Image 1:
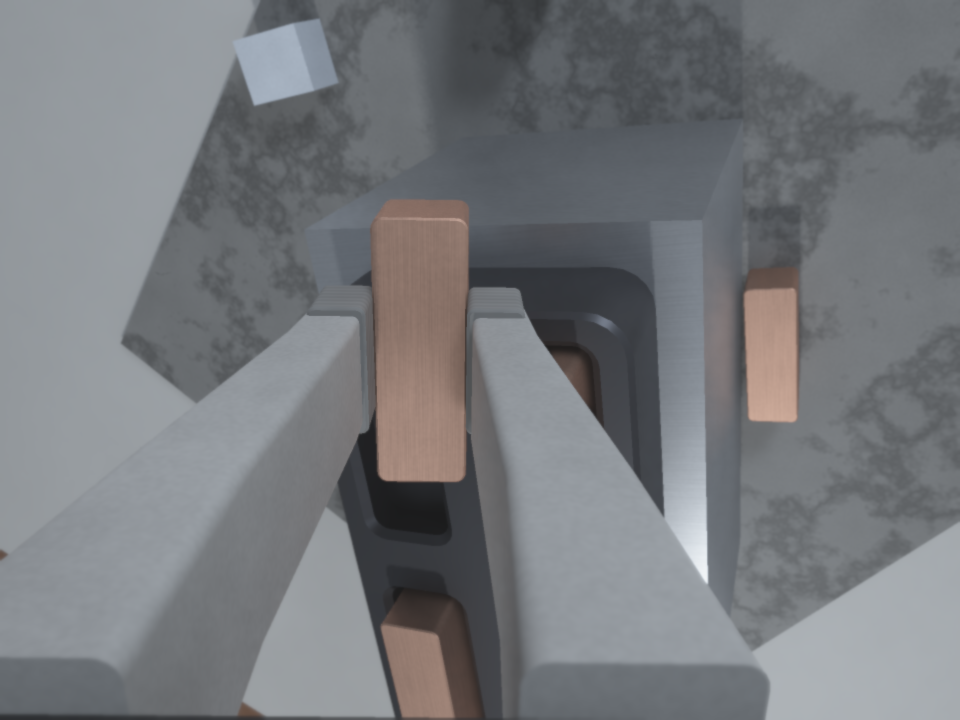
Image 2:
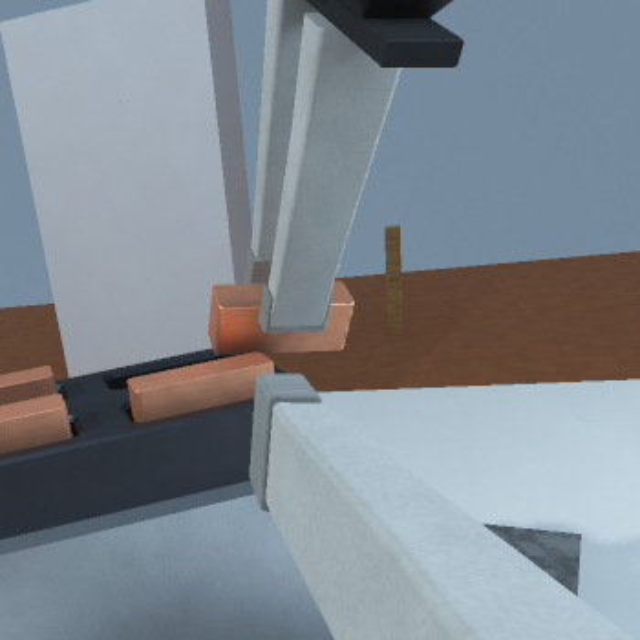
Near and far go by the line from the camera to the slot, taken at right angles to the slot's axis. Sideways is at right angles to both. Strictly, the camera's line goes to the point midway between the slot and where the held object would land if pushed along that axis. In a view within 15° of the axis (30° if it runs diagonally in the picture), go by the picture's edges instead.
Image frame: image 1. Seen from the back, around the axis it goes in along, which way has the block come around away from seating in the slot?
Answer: Clockwise
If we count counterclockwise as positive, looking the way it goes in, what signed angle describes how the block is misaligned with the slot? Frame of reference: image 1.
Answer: -7°
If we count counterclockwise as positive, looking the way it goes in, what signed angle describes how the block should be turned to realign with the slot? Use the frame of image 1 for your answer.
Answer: 7°
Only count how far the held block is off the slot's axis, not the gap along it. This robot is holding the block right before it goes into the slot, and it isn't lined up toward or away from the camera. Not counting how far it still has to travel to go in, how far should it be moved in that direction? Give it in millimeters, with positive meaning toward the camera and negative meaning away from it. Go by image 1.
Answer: -40 mm
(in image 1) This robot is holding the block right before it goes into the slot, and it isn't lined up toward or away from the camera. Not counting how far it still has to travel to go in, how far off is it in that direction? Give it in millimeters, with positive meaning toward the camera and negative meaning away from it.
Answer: +40 mm
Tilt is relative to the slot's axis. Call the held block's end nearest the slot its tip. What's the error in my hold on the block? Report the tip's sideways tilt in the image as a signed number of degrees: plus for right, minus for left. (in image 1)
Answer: -11°
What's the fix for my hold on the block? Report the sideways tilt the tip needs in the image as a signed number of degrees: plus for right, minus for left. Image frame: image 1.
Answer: 11°
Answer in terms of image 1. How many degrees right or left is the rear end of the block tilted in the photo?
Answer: 11° right.
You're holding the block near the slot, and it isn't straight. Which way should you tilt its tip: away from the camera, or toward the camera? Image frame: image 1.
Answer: toward
